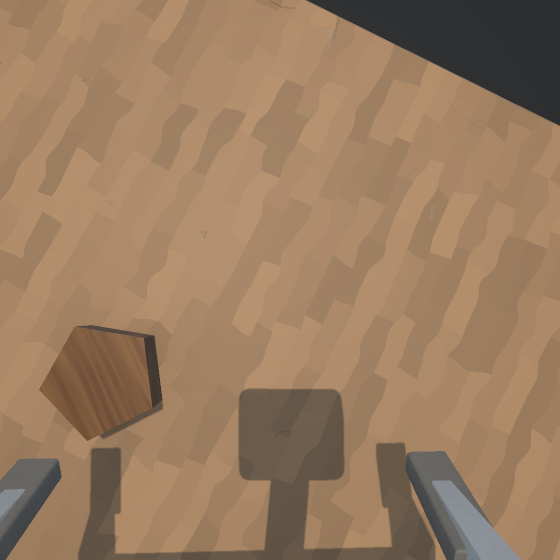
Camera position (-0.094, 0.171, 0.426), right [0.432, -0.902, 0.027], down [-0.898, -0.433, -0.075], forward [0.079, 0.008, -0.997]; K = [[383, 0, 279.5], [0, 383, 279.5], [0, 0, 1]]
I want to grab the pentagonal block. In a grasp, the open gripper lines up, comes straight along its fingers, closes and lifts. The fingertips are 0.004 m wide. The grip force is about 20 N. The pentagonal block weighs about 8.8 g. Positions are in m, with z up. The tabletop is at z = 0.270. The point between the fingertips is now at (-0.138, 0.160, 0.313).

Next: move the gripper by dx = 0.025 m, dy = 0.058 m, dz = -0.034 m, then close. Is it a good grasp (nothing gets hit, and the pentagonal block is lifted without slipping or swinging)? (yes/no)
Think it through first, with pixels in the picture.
Open fingertips: (4, 300) and (265, 298)
Their height above the table: 0.009 m
Way in: clear.
Between the pads: nothing. They close 0.006 m to the side of it.
Answer: no
